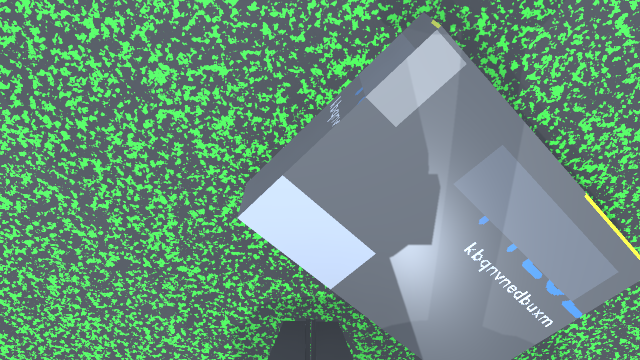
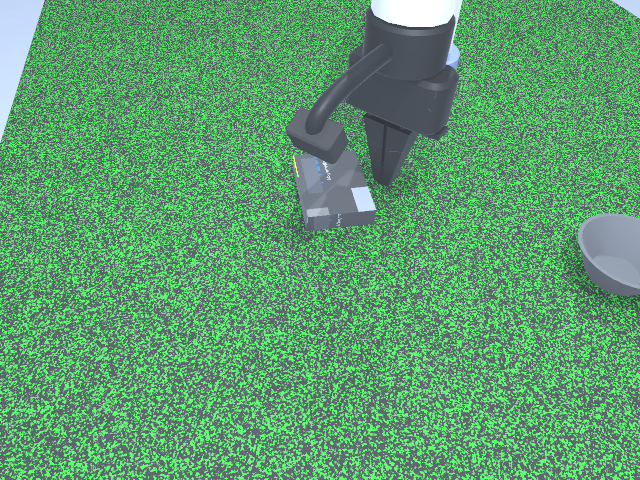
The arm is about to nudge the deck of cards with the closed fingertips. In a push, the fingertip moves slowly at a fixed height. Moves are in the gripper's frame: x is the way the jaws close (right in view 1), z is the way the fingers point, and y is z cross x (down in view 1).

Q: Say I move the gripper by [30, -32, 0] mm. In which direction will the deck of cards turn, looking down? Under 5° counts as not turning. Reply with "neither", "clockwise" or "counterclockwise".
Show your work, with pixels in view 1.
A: The push goes from [310, 336] to [417, 254].
In view 1, it goes mostly right.
The center of mass is at [444, 226]. Projected to the push's height, it's at [447, 232].
The push's line passes through the center of mass.
Pushing right, through the center of mass, slides it with almost no turn.
Answer: neither
